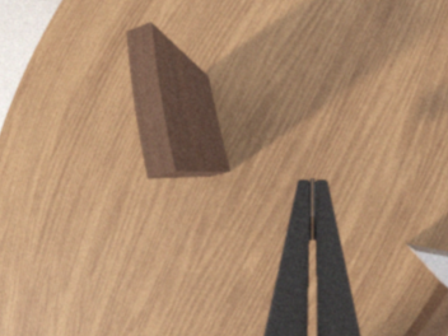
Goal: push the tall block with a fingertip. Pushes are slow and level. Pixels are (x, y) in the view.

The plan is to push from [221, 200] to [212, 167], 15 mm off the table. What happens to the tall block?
It slides along with almost no turn.
